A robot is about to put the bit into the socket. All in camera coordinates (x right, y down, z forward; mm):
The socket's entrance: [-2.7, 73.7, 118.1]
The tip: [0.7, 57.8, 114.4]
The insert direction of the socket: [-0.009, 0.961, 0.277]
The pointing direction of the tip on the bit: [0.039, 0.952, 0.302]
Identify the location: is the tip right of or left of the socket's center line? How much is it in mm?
Right, 3.3 mm
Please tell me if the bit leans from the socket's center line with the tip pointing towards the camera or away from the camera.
Away
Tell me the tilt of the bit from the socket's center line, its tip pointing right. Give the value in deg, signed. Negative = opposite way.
+3
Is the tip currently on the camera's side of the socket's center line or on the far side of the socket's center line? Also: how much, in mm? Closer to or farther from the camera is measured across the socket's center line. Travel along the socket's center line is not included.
Far side, 0.8 mm
